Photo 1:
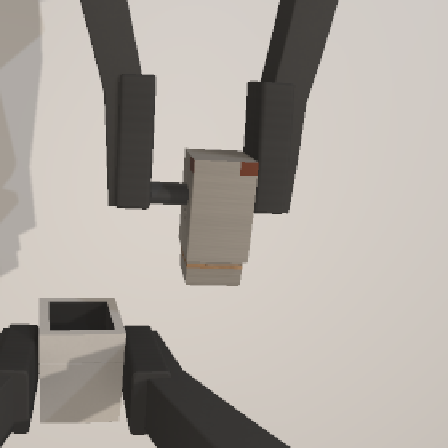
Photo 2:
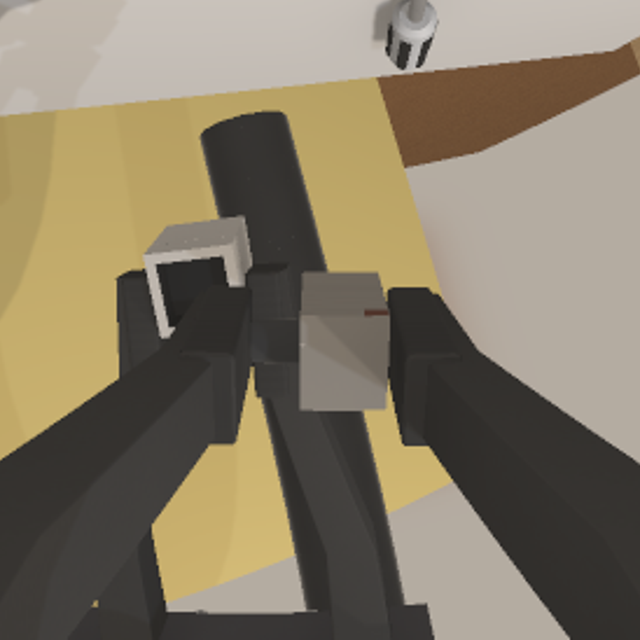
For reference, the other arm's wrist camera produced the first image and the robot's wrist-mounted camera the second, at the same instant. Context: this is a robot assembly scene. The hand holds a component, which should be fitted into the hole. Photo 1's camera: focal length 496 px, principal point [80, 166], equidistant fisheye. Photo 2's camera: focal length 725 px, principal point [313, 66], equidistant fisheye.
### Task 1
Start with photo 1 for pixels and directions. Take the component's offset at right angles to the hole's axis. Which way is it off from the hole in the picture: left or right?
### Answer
Right
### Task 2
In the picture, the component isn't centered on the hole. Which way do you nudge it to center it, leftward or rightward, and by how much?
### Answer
Leftward, 33 mm
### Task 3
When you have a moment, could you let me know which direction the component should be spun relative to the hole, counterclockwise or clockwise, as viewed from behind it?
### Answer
Counterclockwise
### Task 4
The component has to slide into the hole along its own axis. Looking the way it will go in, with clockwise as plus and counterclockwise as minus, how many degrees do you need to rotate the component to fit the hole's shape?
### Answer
-9°
